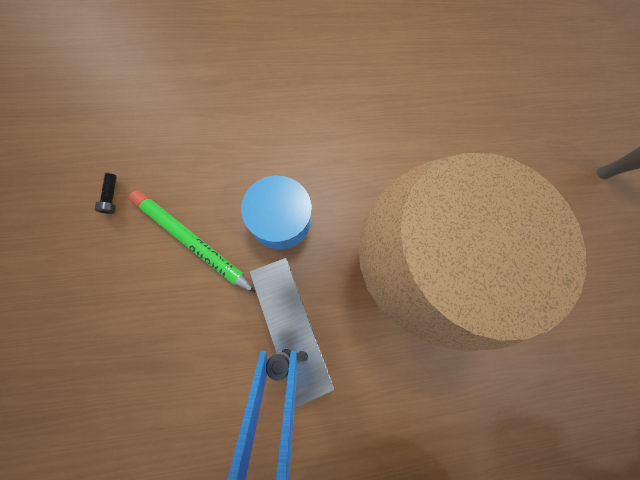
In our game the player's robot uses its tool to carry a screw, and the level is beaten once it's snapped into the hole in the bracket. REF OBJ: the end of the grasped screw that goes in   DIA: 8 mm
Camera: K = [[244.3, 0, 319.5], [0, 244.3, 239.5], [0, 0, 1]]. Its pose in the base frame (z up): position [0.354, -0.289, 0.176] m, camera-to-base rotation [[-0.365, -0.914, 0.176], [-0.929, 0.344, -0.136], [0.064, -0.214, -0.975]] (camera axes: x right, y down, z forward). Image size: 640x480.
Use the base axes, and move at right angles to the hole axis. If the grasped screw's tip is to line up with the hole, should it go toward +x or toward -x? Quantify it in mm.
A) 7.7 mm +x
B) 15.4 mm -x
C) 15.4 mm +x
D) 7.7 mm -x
D
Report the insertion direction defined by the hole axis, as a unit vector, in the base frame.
[0.00, 0.00, -1.00]
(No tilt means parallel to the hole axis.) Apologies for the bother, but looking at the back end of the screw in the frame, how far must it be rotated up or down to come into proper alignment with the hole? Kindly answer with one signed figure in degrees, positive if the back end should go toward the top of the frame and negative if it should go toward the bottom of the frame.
-3°
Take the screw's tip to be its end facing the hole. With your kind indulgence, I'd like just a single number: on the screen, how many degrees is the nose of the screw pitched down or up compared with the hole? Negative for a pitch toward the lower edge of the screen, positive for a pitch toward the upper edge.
-3°
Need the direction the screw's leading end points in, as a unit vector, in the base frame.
[-0.08, -0.05, -1.00]
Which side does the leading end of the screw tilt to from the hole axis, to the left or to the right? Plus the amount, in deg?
Right, 4°
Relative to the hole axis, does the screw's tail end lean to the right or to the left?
Left
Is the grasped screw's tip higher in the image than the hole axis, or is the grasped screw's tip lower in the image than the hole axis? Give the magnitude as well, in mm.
Higher, 4.5 mm
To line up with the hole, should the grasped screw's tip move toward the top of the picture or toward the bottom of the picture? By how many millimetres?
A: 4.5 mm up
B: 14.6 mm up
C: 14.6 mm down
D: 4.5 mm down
D
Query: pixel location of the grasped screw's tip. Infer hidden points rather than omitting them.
x=286, y=355
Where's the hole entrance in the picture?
x=301, y=357
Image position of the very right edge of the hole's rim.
x=308, y=357
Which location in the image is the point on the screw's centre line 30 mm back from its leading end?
x=278, y=366
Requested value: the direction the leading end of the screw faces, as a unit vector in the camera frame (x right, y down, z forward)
[0.01, 0.27, 0.96]
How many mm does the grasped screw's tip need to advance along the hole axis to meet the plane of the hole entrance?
Hard to tell when looking along the axis: probably 0 to 15 mm. A side view would settle it.
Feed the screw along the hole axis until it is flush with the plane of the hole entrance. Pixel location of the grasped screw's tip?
x=287, y=350
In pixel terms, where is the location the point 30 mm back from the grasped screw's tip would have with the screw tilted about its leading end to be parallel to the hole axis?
x=282, y=369
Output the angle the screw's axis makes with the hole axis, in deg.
5°
